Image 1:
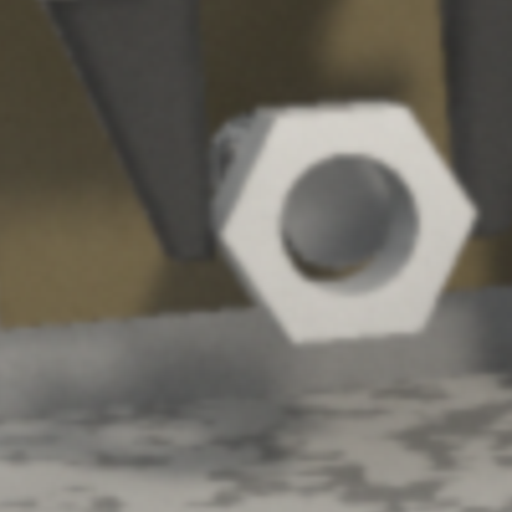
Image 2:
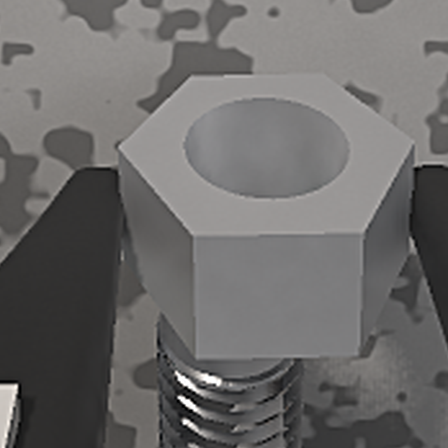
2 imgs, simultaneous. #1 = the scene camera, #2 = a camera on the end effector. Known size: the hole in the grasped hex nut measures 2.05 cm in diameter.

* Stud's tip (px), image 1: [341, 205]
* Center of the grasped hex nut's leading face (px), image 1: [324, 213]
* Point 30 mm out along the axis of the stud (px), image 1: [385, 226]
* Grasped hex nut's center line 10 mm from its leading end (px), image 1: [339, 219]
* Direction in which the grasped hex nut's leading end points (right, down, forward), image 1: [-0.12, 0.02, 0.99]
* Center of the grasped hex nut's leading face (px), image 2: [266, 257]
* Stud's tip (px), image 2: [229, 321]
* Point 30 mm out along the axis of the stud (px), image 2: [229, 122]
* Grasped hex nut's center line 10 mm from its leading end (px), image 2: [266, 192]
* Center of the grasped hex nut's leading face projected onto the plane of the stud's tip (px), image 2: [265, 321]
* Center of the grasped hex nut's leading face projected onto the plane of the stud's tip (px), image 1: [311, 206]
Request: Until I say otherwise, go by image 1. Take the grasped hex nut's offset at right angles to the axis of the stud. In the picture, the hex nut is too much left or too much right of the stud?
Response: Too much left
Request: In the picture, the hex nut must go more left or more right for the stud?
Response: More right
